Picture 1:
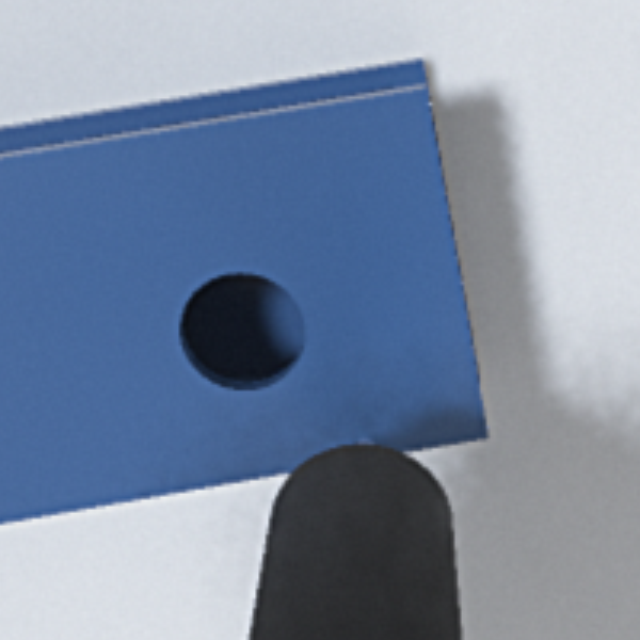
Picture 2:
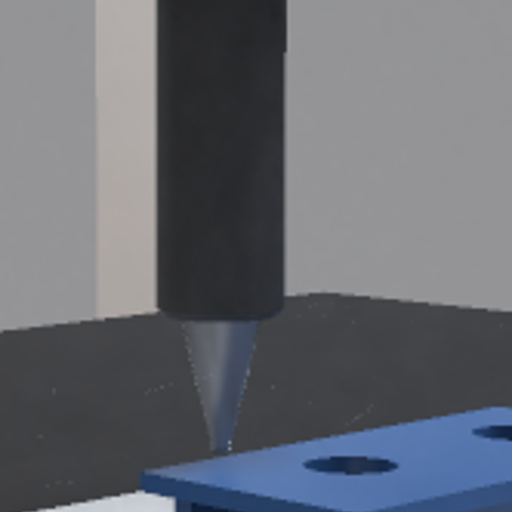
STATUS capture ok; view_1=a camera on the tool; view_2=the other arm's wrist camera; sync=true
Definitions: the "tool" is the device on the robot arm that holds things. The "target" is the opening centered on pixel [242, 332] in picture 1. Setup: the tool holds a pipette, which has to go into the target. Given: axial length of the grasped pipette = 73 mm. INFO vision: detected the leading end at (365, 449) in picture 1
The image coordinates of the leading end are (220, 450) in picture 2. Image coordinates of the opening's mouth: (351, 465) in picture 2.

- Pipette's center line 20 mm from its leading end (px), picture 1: (361, 542)
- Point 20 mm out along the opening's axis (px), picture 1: (219, 411)
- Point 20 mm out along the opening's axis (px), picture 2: (352, 297)
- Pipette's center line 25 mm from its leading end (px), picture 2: (220, 241)
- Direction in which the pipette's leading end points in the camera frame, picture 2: [0.00, 0.99, 0.10]
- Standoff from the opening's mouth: 1 mm
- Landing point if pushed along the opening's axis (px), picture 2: (220, 460)
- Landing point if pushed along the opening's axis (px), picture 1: (365, 444)

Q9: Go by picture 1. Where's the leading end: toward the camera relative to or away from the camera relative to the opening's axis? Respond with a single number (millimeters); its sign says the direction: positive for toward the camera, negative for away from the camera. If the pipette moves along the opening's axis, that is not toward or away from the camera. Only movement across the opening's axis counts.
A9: -9

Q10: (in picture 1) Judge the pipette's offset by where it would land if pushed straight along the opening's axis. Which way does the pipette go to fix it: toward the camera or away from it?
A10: Toward the camera, 9 mm.

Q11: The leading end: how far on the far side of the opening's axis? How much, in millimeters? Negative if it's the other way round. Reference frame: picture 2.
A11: 2

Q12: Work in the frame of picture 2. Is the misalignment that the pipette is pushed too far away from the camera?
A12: Yes
